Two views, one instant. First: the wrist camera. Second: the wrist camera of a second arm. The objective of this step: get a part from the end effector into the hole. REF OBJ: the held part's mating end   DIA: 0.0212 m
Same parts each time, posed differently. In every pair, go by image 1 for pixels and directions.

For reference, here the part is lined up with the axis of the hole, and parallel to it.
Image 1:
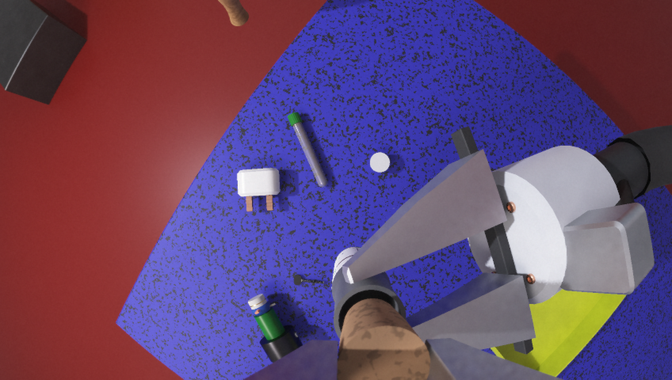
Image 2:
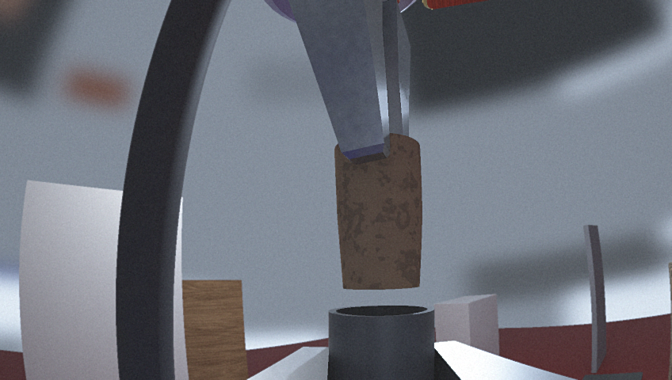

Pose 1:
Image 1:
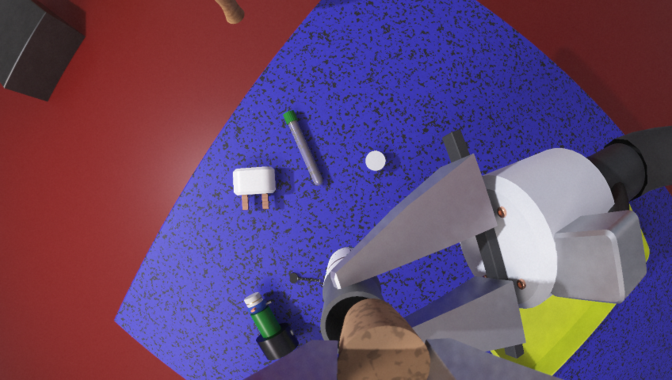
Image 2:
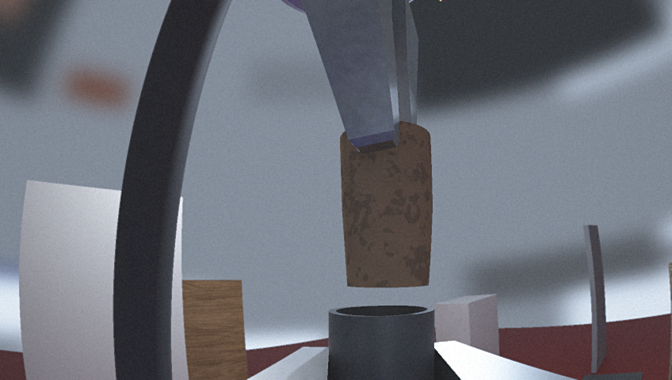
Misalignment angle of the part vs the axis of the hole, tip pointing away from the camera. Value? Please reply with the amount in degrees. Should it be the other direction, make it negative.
1
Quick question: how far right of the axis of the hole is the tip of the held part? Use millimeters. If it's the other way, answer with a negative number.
5
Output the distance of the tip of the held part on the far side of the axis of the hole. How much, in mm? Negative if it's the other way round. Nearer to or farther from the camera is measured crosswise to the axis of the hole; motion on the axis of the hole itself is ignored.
-1
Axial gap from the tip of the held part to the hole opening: 6 mm

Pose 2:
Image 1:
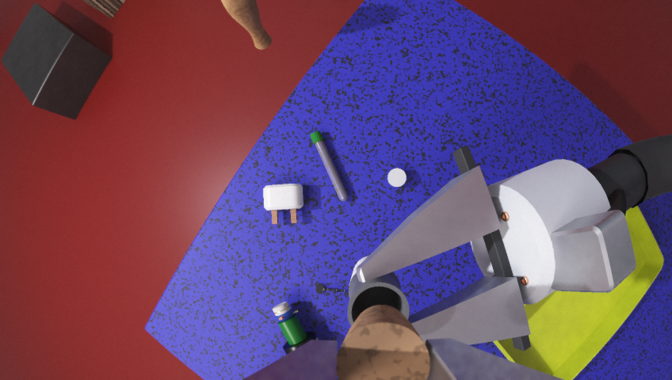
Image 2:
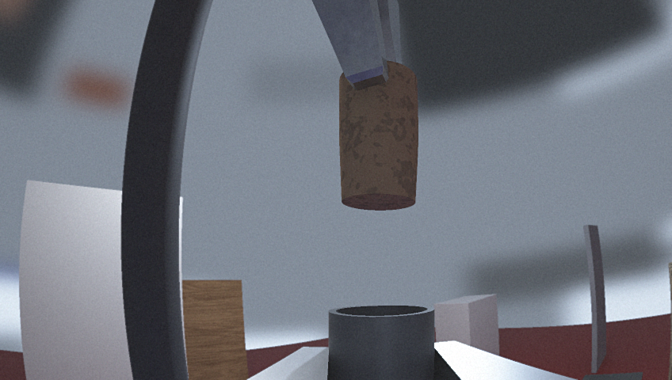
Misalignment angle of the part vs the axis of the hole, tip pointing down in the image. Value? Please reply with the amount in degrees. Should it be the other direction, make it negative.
2
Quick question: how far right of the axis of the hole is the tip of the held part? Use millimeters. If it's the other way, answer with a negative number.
0
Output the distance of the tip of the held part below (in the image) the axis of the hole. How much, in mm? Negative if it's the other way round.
0
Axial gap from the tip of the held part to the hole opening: 27 mm
